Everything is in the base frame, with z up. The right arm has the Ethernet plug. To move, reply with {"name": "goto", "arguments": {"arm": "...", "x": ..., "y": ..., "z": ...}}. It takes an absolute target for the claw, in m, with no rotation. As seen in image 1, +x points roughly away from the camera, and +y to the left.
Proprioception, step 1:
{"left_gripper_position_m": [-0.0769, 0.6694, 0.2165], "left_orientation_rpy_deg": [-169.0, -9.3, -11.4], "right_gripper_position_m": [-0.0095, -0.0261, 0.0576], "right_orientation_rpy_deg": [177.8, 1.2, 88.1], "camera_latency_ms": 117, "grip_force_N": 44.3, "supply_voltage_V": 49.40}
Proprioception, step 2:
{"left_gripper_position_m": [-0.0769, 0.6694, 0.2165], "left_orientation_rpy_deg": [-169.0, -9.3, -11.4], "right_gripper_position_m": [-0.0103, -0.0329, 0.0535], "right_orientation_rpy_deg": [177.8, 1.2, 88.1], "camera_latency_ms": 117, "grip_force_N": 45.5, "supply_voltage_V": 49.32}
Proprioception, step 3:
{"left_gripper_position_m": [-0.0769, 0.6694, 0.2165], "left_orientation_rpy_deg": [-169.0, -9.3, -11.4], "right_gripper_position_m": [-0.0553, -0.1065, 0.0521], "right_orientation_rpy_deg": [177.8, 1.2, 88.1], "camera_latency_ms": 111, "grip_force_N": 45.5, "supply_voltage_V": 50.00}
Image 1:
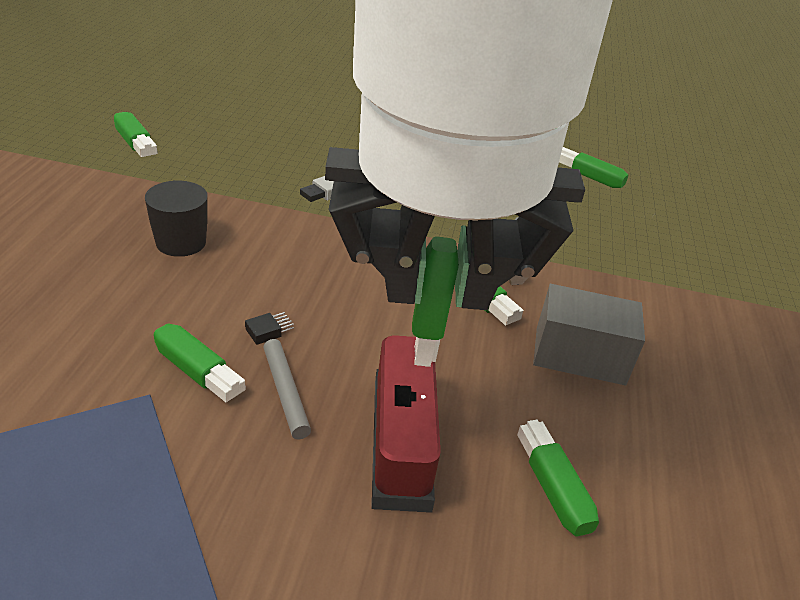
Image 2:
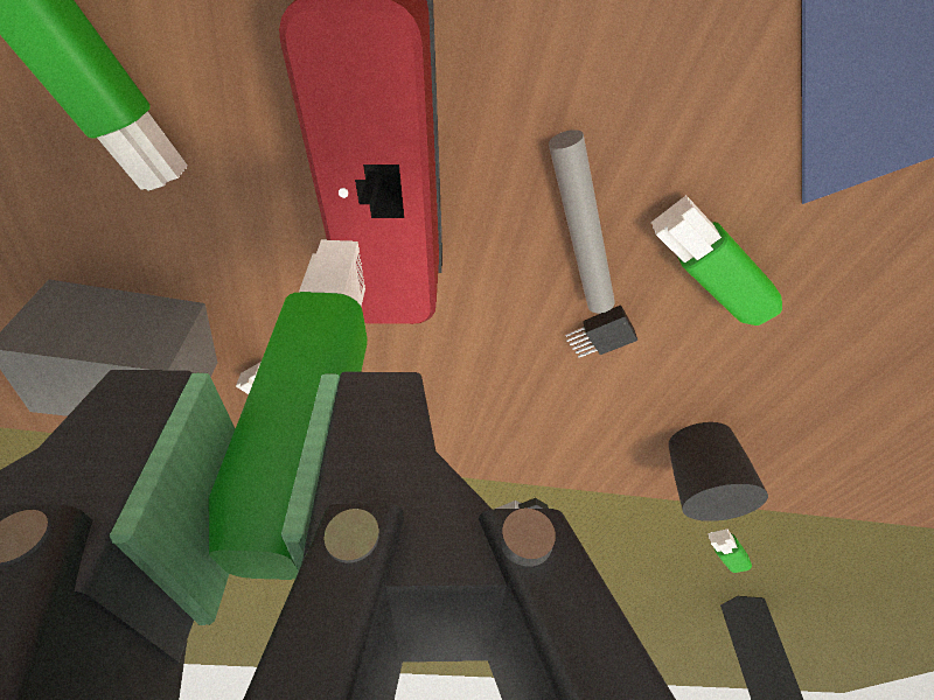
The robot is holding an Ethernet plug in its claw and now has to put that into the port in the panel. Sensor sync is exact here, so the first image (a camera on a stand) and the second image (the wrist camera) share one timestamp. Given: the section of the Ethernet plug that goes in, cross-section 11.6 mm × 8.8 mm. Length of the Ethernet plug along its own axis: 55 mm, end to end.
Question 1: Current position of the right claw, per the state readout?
[-0.0553, -0.1065, 0.0521]
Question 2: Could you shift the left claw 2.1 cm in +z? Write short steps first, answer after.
Now at [-0.0769, 0.6694, 0.2165]
Move by [0.0000, 0.0000, 0.0210]
x: -0.0769 + 0.0000 = -0.0769
y: 0.6694 + 0.0000 = 0.6694
z: 0.2165 + 0.0210 = 0.2375
=> {"name": "goto", "arguments": {"arm": "left", "x": -0.0769, "y": 0.6694, "z": 0.2375}}
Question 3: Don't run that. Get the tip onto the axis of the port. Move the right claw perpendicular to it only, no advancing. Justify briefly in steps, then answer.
Now at [-0.0553, -0.1065, 0.0521]
Move by [-0.0045, 0.0060, 0.0000]
x: -0.0553 - 0.0045 = -0.0598
y: -0.1065 + 0.0060 = -0.1005
z: 0.0521 + 0.0000 = 0.0521
=> {"name": "goto", "arguments": {"arm": "right", "x": -0.0598, "y": -0.1005, "z": 0.0521}}
